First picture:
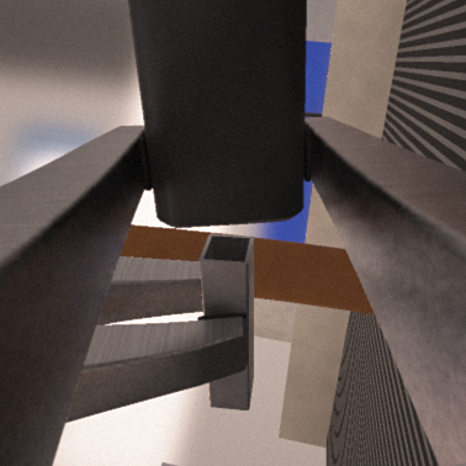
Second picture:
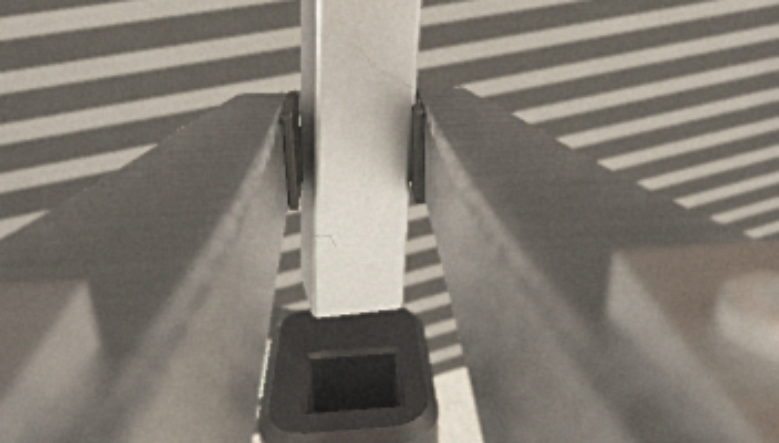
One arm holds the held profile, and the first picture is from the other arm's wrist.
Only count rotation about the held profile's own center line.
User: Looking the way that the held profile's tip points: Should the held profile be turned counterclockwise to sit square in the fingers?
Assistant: no
